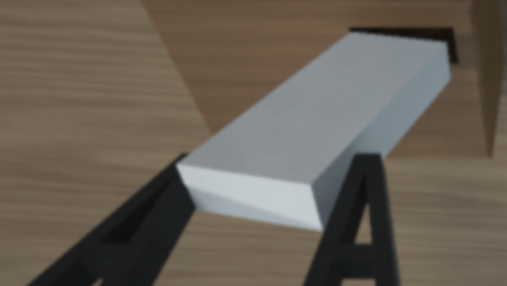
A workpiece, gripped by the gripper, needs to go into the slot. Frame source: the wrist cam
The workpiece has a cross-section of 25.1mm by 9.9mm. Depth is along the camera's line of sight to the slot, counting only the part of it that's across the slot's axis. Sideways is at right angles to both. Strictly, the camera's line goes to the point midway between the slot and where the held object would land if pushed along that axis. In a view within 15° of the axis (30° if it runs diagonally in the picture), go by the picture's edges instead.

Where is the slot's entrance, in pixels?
[404, 45]
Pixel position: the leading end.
[400, 56]
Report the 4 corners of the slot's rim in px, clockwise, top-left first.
[347, 26], [453, 27], [459, 63], [358, 63]
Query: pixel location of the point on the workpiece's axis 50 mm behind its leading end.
[281, 168]
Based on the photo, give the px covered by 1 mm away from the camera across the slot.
3.2
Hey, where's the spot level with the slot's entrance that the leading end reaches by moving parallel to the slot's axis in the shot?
[404, 45]
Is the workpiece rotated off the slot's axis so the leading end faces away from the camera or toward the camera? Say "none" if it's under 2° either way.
Away
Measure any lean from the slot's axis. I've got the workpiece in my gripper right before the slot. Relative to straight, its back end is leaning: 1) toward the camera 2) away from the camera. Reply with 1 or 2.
1
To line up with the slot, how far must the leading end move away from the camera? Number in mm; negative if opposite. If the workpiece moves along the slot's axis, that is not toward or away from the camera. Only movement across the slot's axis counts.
0
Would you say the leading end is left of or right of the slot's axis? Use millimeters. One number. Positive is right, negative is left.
0
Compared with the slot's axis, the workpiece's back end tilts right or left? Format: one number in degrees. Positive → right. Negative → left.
-15
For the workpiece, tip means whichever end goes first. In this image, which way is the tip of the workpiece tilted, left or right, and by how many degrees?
Right, 15 degrees
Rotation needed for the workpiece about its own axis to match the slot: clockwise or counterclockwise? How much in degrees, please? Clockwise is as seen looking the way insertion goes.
0°
